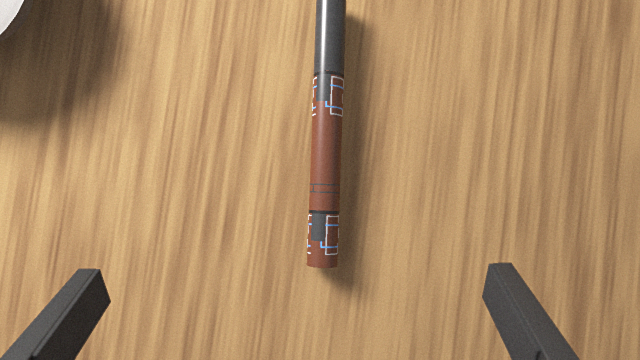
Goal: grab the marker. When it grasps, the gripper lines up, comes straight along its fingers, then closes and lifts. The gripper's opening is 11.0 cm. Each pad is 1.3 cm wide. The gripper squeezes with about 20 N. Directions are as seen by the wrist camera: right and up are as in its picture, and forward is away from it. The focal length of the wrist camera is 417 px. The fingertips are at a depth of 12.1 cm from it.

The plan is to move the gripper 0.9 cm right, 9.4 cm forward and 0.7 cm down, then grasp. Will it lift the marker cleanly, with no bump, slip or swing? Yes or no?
Yes

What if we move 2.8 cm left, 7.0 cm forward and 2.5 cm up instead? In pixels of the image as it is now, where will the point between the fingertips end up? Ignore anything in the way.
(242, 191)

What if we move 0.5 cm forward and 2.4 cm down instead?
(295, 357)
